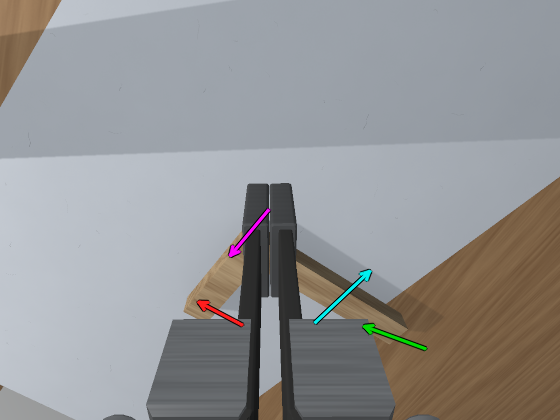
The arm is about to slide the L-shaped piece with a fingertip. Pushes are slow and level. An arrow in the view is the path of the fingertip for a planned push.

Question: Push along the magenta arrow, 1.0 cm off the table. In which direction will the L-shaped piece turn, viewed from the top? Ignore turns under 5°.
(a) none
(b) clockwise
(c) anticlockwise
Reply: c
